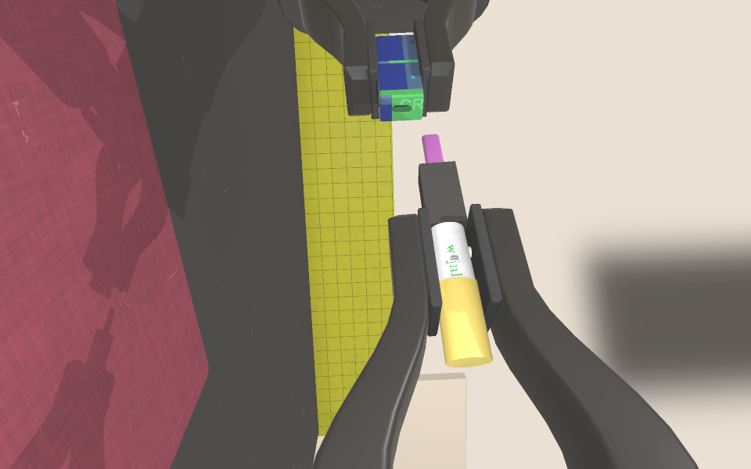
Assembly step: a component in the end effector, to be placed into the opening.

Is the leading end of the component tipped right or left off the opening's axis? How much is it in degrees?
left, 1 degree
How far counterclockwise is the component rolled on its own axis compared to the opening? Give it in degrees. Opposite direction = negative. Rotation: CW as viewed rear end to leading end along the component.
1
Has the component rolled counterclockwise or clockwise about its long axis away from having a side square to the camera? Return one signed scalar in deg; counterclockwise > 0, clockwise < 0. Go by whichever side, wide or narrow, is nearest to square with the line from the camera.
-10
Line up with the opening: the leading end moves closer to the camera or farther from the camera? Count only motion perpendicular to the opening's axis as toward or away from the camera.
closer
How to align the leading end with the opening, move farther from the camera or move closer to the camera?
closer
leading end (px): (430, 137)
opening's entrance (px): (401, 109)
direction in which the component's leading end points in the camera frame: [-0.07, -0.83, 0.56]
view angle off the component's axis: 45 degrees
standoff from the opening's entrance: 3 mm
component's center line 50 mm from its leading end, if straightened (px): (461, 341)
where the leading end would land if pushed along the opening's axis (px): (429, 129)
